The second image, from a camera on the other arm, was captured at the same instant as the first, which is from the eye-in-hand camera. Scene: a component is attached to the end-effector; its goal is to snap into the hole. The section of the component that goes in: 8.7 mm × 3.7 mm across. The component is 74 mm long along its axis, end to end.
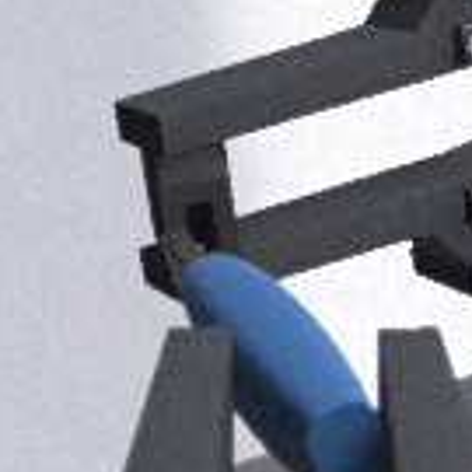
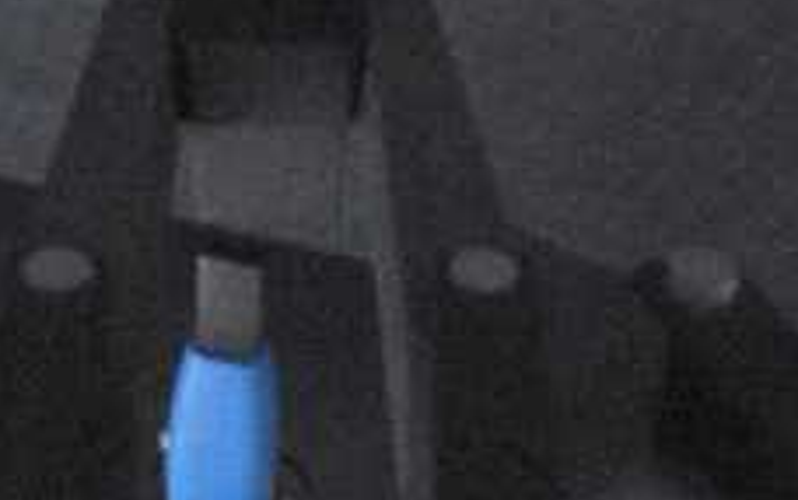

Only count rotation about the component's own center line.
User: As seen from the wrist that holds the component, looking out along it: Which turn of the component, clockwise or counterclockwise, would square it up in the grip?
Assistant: clockwise
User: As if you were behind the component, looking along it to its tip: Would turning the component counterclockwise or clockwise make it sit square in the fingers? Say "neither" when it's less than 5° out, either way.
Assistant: clockwise
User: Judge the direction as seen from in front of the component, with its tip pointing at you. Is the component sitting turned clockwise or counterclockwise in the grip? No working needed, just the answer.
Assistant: clockwise
